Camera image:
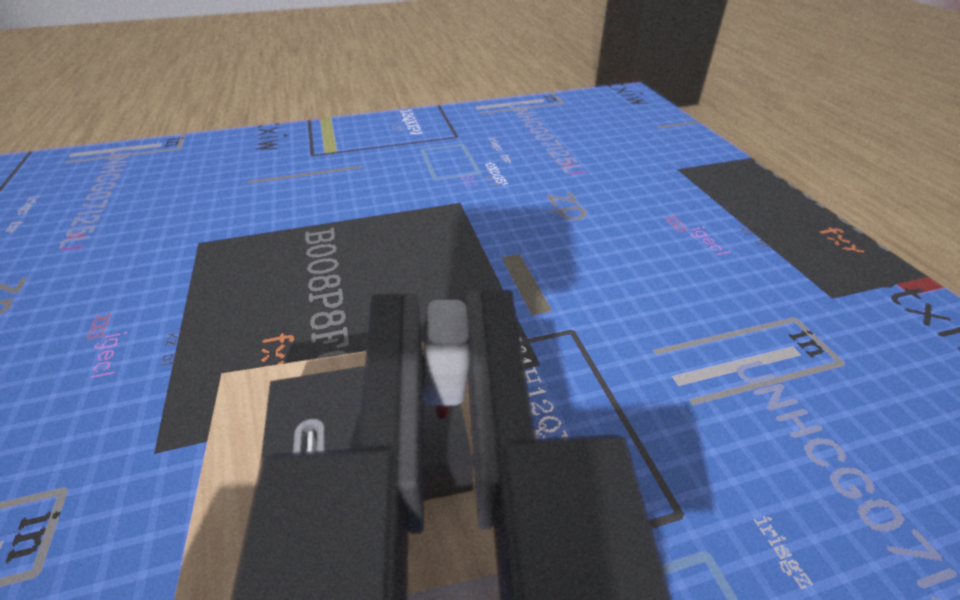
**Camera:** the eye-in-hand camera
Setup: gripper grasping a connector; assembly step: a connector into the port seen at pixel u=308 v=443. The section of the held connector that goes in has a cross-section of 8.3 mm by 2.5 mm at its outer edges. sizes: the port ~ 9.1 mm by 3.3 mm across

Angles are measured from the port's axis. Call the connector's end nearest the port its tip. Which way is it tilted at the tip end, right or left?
left

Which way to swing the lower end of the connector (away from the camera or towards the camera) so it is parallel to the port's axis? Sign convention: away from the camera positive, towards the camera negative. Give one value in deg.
-6

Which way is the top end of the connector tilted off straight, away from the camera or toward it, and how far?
Toward the camera, 6 degrees

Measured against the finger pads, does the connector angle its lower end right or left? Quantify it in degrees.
left, 4°

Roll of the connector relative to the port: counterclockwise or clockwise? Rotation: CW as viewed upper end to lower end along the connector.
clockwise

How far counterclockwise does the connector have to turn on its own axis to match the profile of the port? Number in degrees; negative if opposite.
7

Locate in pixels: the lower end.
(441, 401)

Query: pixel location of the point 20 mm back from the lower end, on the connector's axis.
(446, 336)

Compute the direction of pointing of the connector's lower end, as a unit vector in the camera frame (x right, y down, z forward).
[-0.09, 0.68, 0.72]

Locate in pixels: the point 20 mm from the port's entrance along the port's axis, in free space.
(282, 378)

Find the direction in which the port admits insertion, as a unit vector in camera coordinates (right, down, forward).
[0.00, 0.74, 0.67]

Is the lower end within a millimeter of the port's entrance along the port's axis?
no

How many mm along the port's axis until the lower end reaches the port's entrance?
6.6 mm

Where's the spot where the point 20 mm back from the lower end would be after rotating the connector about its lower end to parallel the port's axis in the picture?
(435, 329)
